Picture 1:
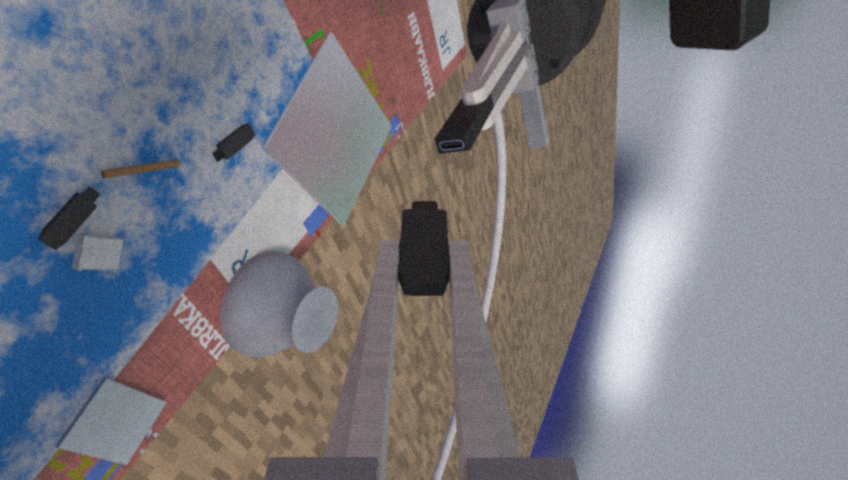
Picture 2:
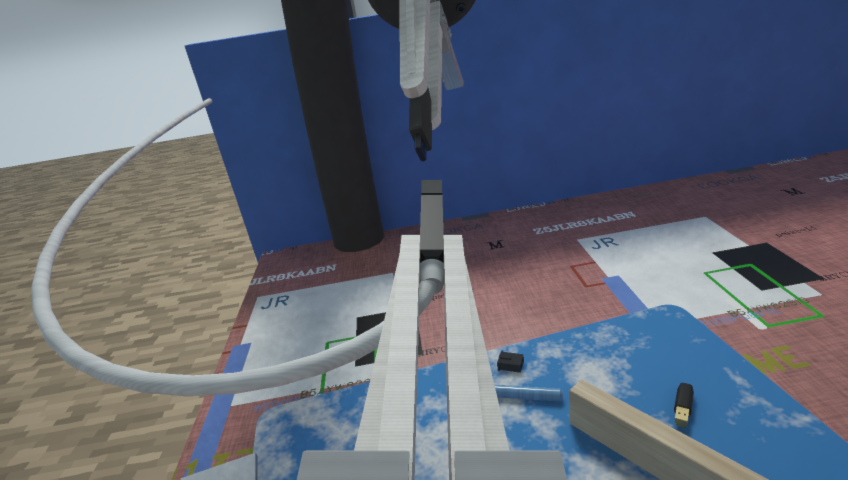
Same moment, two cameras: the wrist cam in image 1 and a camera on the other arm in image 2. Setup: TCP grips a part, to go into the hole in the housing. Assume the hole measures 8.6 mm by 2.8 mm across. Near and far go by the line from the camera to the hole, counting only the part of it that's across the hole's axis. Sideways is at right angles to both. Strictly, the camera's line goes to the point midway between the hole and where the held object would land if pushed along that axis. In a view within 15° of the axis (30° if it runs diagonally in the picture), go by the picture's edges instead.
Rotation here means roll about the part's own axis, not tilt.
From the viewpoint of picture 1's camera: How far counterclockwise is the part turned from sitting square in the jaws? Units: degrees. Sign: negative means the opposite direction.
0
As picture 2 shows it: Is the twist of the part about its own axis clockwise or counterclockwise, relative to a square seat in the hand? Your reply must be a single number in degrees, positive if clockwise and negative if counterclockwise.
0
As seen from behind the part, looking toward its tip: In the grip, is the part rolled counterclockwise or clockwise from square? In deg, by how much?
0°
